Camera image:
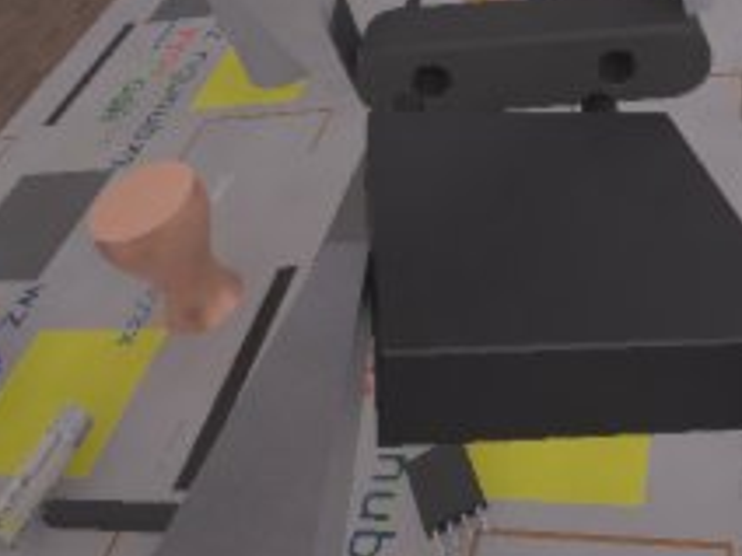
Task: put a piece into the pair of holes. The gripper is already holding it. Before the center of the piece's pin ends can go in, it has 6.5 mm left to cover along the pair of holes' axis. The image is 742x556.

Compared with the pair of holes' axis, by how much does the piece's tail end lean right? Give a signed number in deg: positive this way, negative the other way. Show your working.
Tip at [503, 106]
50 mm back along its center line: [556, 257]
If it were straight, that would be at [511, 296]
The difference has a component of 47.3 px right
At about 7.1 px/mm, that's 47.3 / 7.1 = 6.7 mm
Its tail end leans asin(6.7 / 50) = 8° that way, so its tip points left
Answer: 8
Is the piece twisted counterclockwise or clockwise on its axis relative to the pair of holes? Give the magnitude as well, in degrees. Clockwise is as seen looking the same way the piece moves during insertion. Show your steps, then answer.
Across its tip, its midline runs from [390, 106] to [612, 106]
Matched to the pair of holes, that would run from [391, 122] to [612, 90]
So it's rolled about 9° clockwise
Answer: Clockwise, 9°
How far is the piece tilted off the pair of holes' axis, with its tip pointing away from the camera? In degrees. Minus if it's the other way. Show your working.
If it were straight, the piece would be seen about 32° from end-on
It's seen about 26° from end-on
Its tail end leans 32 - 26 = 6° towards the camera, so its tip points away from the camera
Answer: 6
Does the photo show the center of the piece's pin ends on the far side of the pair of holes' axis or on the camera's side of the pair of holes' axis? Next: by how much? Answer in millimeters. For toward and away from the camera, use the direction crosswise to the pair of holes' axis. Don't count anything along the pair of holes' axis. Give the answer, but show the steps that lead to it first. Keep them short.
Tip at [503, 106], pair of holes at [523, 76]
Gap along the axis ≈ 6.5 mm
Pushed straight in, it lands at [502, 87]
Its miss has a component of 10.4 px away from the camera
Scale that way ≈ 4.55 px/mm
Offset = 10.4 / 4.55 = 2.3 mm
Answer: Far side, 2.3 mm
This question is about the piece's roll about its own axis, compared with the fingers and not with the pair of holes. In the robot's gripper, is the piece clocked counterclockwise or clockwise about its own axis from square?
Clockwise
